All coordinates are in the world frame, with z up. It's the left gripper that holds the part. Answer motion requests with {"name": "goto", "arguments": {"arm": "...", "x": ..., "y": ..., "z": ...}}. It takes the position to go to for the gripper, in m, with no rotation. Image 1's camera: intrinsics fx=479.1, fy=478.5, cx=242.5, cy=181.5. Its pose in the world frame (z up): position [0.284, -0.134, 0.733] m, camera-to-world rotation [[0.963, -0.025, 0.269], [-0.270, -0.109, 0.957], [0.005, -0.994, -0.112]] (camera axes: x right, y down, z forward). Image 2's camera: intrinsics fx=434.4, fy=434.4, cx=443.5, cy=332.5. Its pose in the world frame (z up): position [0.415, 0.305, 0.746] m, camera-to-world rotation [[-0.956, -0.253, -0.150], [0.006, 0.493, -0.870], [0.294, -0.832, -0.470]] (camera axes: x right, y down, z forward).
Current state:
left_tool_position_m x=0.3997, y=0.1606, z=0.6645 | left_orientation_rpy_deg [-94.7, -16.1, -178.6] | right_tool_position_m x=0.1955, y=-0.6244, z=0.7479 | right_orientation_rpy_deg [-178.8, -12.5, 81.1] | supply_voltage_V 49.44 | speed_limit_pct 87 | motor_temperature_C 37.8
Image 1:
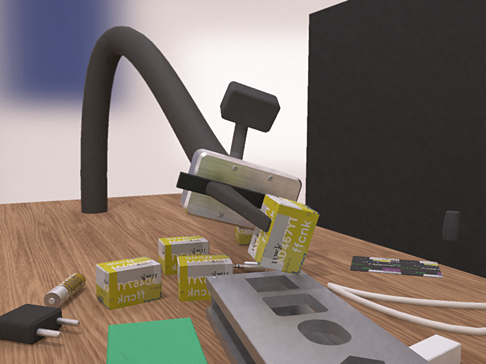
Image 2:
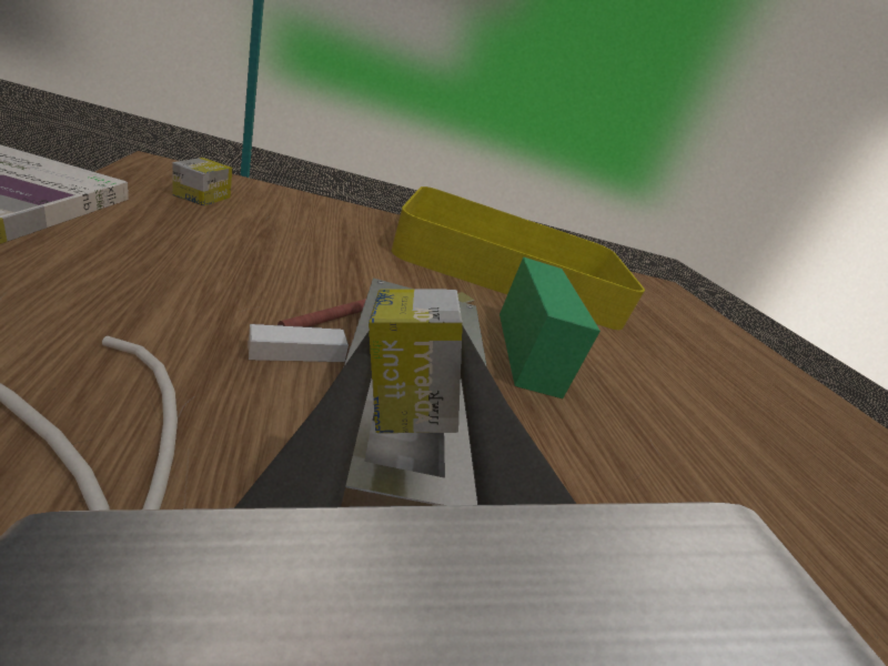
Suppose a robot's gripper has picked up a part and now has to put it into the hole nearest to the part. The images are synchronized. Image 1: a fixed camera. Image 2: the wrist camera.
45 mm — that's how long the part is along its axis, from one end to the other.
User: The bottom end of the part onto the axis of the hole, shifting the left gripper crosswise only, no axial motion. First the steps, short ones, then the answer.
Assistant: Now at x=0.3997, y=0.1606, z=0.6645
Move by x=0.0002, y=0.0018, z=0.0000
x: 0.3997 + 0.0002 = 0.3999
y: 0.1606 + 0.0018 = 0.1624
z: 0.6645 + 0.0000 = 0.6645
=> {"name": "goto", "arguments": {"arm": "left", "x": 0.3999, "y": 0.1624, "z": 0.6645}}
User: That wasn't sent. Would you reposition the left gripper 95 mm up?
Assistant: {"name": "goto", "arguments": {"arm": "left", "x": 0.3997, "y": 0.1606, "z": 0.7595}}
